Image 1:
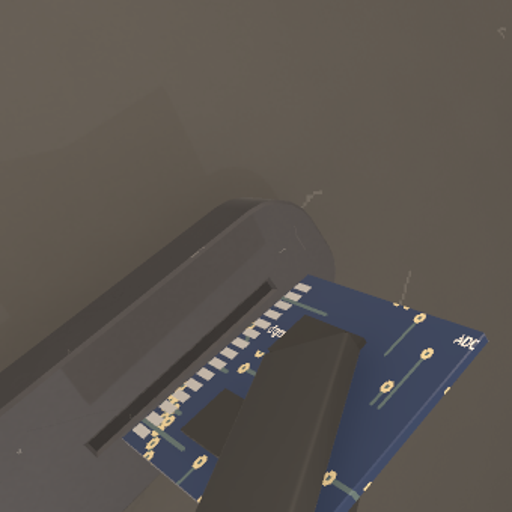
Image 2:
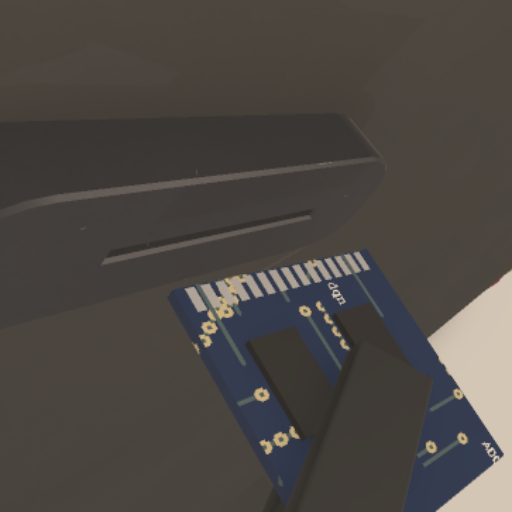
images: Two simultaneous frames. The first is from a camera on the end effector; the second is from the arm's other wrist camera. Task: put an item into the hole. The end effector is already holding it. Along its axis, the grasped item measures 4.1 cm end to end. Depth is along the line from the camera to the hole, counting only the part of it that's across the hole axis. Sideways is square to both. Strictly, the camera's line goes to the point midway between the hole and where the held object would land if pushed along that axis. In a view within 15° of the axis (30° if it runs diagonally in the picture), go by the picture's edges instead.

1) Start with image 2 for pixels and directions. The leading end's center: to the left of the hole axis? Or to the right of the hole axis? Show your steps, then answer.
Leading end at x=281, y=268, hole at x=228, y=231
Gap along the axis ≈ 9.2 mm
Pushed straight in, it lands at x=245, y=221
Its miss has a component of 20.2 px right
Scale that way ≈ 7.59 px/mm
Offset = 20.2 / 7.59 = 2.7 mm
So: Right
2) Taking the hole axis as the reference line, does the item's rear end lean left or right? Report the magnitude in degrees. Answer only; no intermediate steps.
4 deg left
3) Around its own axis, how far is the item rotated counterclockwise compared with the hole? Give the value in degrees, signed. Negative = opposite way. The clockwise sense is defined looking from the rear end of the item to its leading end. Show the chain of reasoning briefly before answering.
Across its leading end, its midline runs from x=168, y=292 to x=363, y=251
Matched to the hole, that would run from x=168, y=292 to x=363, y=251
So it's rolled about 0°
So: 0
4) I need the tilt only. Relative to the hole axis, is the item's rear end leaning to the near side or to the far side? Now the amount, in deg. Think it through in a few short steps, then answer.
If it were straight, the item would be seen about 70° from end-on
It's seen about 68° from end-on
Its rear end leans 70 - 68 = 2° to the near side, so its leading end points to the far side
So: 2 deg to the near side
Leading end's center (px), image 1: x=226, y=351
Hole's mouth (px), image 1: x=191, y=358
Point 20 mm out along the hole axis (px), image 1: x=263, y=384
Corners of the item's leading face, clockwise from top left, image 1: x=121, y=437, x=307, y=274, x=312, y=281, x=128, y=444
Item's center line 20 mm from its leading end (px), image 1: x=300, y=390
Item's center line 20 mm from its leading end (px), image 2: x=352, y=382
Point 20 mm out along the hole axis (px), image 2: x=307, y=337
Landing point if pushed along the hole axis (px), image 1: x=195, y=341
